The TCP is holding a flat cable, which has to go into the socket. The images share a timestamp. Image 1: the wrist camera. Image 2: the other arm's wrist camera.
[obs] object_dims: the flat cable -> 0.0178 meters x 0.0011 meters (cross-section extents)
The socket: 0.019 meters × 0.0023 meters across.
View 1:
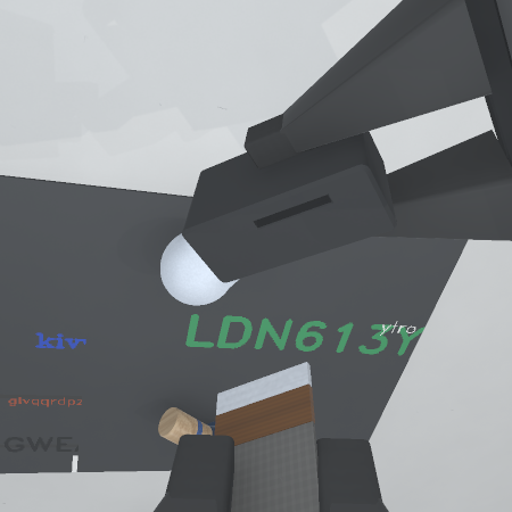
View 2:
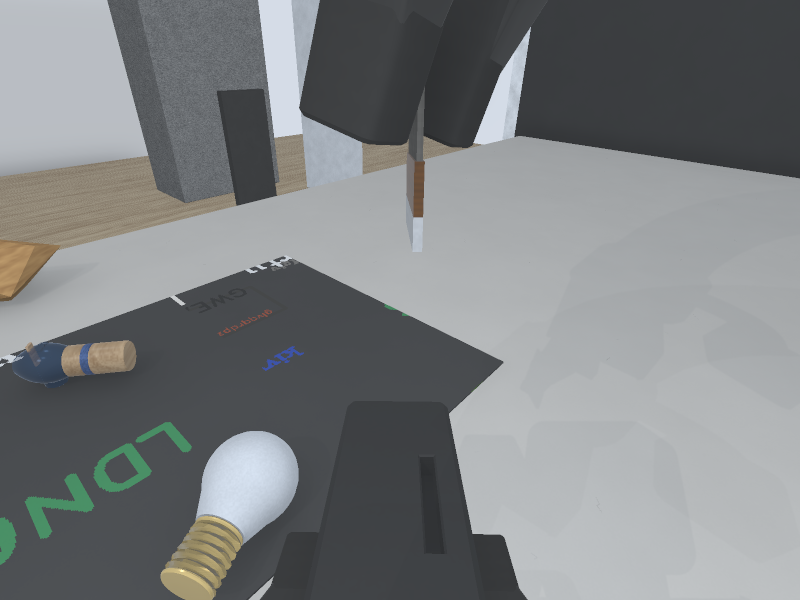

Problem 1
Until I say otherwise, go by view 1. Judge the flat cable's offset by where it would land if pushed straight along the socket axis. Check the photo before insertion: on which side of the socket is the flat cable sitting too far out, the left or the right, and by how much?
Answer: The left, 3.5 mm
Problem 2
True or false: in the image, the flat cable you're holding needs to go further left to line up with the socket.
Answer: False
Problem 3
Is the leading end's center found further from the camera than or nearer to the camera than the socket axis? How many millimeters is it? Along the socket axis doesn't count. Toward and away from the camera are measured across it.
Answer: further, 5.8 mm
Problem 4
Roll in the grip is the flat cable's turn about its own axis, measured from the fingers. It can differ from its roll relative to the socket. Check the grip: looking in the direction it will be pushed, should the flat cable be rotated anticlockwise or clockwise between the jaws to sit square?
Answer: It should be rotated clockwise between the jaws.
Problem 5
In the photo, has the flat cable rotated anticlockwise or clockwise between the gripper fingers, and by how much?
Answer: It has rotated 30° anticlockwise between the fingers.
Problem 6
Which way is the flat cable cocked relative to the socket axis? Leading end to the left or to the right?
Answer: left
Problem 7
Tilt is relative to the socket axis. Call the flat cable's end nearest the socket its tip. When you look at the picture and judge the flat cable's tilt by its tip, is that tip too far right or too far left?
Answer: The tip is too far left.
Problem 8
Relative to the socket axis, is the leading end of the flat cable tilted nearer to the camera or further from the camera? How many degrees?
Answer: further, 2 degrees
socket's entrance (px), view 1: (291, 212)
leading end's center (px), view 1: (262, 379)
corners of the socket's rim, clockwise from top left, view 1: (252, 222), (327, 195), (331, 202), (257, 228)
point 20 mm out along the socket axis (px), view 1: (288, 280)
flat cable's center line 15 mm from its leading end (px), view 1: (262, 472)
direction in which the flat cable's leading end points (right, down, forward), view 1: [-0.02, -0.56, 0.83]
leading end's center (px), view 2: (412, 234)
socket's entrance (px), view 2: (430, 496)
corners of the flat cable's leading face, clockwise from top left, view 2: (405, 220), (413, 220), (422, 252), (412, 252)
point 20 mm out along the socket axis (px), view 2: (435, 373)
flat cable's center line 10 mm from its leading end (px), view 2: (414, 156)
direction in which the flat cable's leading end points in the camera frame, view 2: [-0.01, 0.93, 0.37]
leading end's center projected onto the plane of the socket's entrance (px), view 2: (407, 469)
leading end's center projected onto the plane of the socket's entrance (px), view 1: (275, 230)
